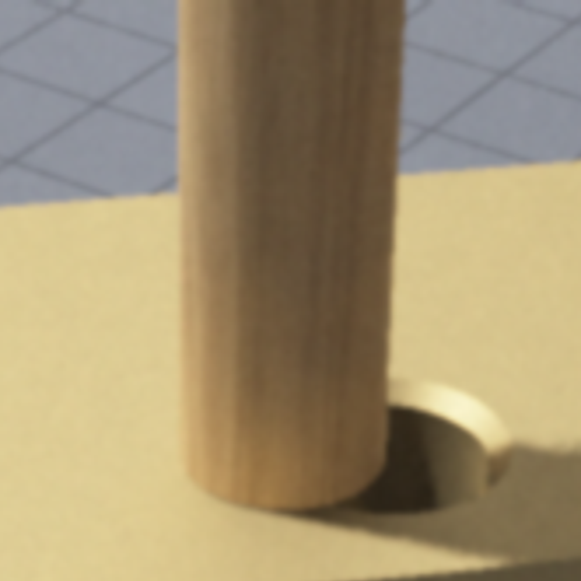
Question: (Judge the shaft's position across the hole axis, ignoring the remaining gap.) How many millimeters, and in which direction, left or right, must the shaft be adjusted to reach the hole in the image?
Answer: 7.9 mm, right

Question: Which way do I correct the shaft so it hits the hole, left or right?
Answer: right

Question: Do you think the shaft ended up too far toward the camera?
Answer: Yes

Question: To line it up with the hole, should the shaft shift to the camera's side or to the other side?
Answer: the other side
